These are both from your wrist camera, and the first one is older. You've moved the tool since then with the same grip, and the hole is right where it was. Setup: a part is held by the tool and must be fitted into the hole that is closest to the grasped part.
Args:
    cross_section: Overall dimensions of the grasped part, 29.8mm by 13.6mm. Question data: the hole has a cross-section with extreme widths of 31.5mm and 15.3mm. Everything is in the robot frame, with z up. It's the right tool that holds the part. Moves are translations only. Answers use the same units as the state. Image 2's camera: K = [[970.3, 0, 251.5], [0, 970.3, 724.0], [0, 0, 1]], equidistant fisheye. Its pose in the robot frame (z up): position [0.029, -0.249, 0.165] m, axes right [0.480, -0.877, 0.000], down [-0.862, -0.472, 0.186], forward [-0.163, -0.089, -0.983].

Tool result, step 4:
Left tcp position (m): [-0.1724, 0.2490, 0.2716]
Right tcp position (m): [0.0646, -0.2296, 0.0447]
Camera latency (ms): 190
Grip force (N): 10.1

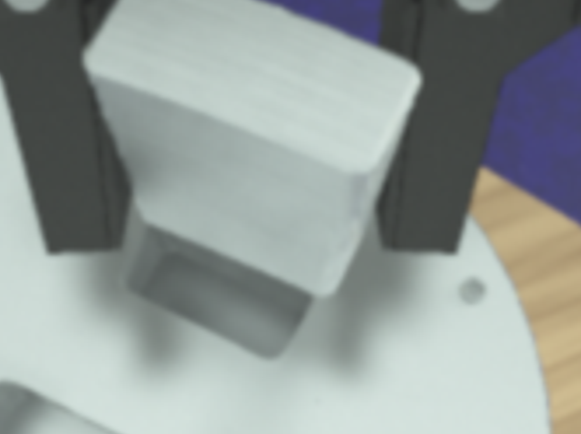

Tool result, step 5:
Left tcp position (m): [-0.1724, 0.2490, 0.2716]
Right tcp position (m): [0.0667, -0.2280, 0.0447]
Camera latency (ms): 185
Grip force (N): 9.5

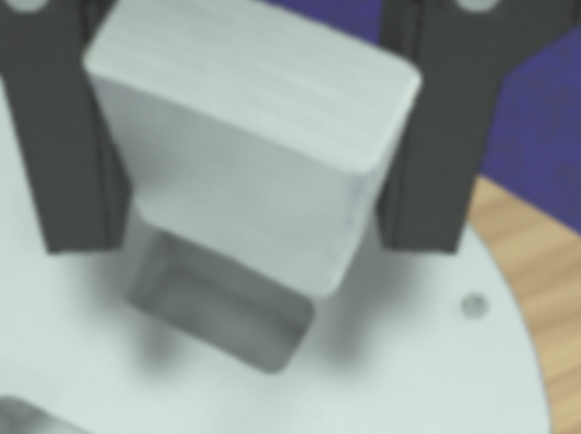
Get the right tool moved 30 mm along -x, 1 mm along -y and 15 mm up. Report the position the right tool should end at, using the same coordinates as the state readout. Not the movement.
[0.0367, -0.2290, 0.0597]
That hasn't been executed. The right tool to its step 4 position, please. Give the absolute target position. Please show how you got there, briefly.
Now at [0.0667, -0.2280, 0.0447]
Move by [-0.0021, -0.0016, 0.0000]
x: 0.0667 - 0.0021 = 0.0646
y: -0.2280 - 0.0016 = -0.2296
z: 0.0447 + 0.0000 = 0.0447
Final answer: [0.0646, -0.2296, 0.0447]
